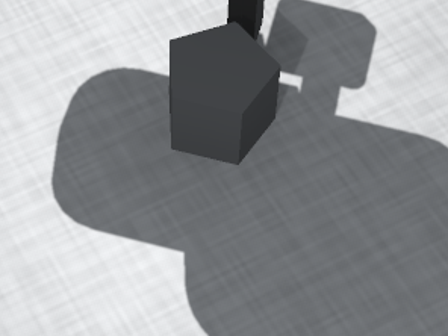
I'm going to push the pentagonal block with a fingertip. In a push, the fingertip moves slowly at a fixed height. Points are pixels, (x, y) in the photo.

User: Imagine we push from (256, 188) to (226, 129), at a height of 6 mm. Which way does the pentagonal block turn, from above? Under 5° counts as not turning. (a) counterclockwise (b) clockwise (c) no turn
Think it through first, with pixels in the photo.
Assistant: In the photo, it goes mostly up.
The center of mass is at (218, 94). Projected to the push's height, it's at (217, 111).
The push's line passes through the center of mass.
Pushing up, through the center of mass, slides it with almost no turn.
Answer: c
